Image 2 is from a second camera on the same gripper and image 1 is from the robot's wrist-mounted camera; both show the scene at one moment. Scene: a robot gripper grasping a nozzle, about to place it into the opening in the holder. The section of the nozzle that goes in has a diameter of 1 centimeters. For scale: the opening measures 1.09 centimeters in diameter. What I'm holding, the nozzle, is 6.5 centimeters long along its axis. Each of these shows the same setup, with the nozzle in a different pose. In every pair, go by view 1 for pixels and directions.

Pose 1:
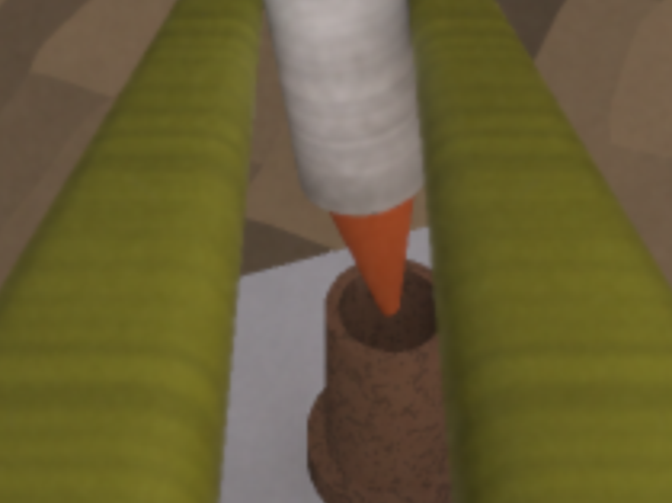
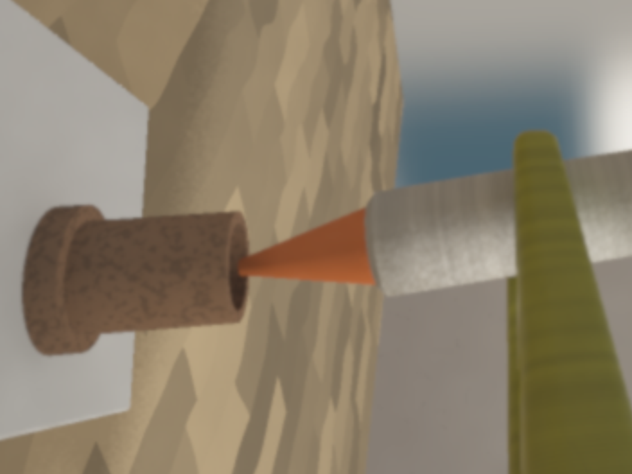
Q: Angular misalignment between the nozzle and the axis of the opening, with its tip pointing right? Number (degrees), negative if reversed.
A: 9

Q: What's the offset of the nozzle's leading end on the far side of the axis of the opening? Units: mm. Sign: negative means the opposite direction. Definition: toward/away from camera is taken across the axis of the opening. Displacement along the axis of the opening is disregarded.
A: 0
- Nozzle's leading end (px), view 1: x=389, y=307

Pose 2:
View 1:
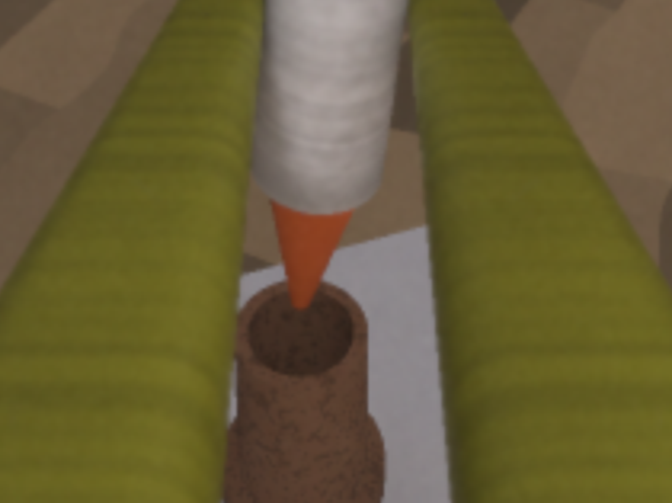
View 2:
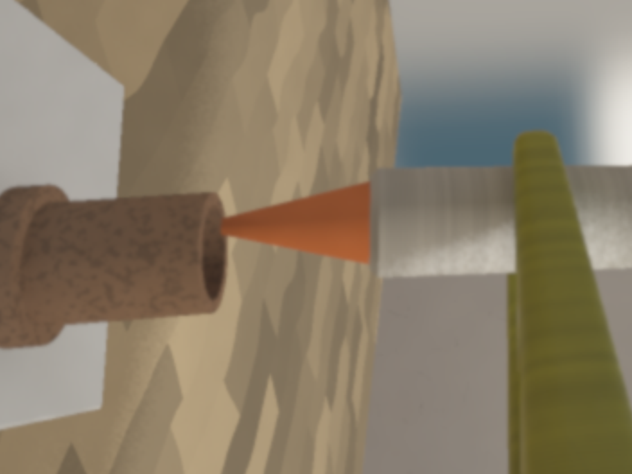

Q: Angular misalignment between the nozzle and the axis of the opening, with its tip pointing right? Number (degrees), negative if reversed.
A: -6

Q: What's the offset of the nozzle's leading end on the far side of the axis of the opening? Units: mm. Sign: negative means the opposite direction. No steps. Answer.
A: 3
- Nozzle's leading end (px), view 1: x=300, y=301

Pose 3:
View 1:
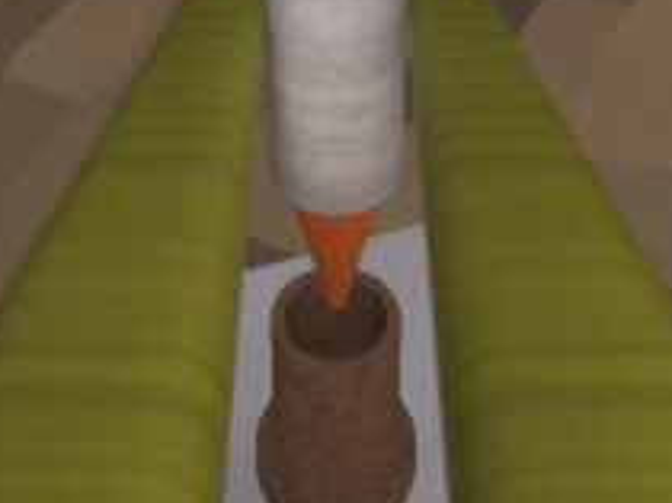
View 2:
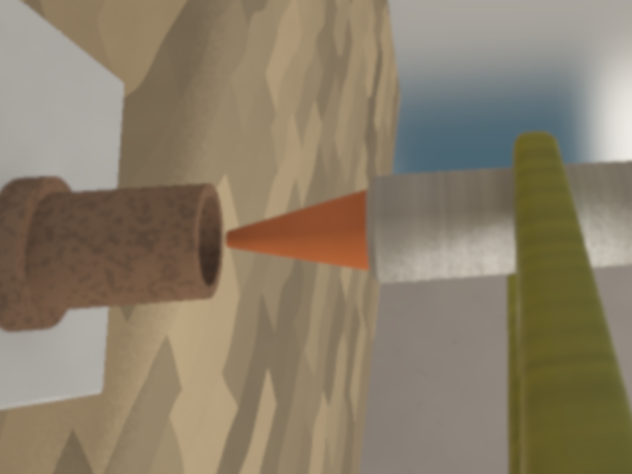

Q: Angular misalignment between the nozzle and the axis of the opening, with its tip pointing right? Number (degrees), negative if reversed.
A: 0

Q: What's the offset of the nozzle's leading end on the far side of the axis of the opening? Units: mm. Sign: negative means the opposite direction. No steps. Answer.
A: 0
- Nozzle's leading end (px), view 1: x=336, y=302
